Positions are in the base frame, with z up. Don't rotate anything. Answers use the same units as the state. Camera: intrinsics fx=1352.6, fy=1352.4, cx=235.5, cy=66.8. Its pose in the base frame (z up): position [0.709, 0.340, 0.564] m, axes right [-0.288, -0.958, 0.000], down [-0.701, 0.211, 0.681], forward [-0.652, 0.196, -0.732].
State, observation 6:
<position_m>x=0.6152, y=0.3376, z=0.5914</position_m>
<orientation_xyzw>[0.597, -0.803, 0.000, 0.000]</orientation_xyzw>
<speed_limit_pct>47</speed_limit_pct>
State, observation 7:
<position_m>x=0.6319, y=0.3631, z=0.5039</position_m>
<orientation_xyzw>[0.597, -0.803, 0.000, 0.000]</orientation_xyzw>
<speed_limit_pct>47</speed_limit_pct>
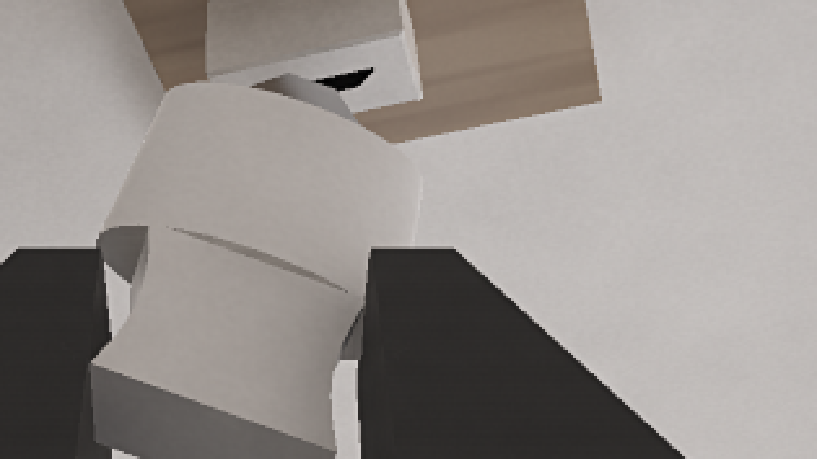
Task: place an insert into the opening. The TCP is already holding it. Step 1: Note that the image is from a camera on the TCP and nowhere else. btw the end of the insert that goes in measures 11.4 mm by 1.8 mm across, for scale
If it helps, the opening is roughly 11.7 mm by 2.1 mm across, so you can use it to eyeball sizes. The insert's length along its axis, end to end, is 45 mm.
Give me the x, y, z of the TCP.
x=0.6319, y=0.3631, z=0.5039
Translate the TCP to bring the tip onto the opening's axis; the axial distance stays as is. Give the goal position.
x=0.6297, y=0.3632, z=0.5039
